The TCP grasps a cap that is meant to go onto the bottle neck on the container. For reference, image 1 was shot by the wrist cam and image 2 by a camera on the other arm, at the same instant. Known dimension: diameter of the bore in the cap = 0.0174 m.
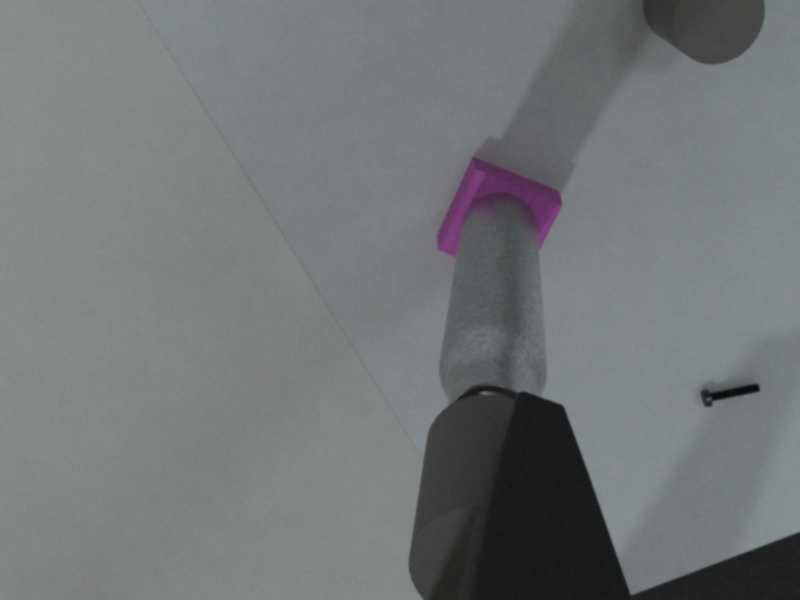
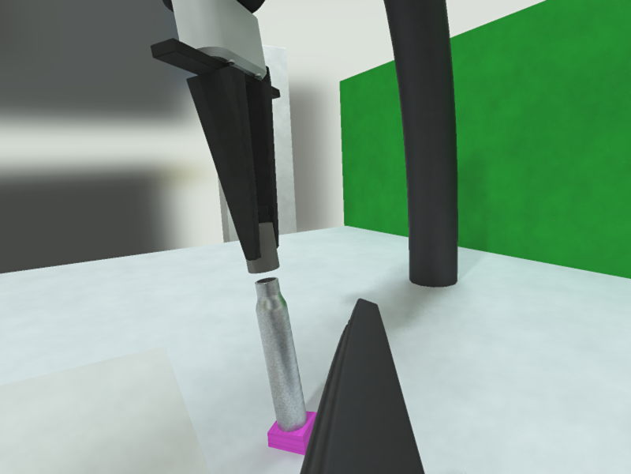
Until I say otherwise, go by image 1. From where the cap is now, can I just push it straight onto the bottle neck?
Yes. It's lined up and straight, so push it straight on.
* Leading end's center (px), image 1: (488, 447)
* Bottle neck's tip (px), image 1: (490, 423)
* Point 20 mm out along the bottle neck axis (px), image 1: (487, 493)
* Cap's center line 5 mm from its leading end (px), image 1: (487, 465)
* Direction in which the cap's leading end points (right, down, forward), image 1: [0.11, -0.41, 0.91]
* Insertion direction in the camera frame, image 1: [0.12, -0.40, 0.91]
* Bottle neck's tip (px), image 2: (266, 280)
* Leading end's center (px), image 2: (264, 269)
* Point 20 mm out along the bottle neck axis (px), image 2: (260, 250)
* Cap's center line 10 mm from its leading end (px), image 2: (261, 254)
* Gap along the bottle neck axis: 0.7 cm
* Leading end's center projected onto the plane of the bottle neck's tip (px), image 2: (266, 280)
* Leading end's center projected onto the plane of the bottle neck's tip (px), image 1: (489, 423)
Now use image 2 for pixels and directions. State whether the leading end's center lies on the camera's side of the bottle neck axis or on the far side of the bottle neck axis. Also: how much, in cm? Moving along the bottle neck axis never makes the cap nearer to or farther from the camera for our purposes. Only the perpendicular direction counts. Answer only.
0.0 cm
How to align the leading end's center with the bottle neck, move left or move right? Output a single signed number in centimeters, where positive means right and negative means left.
0.0
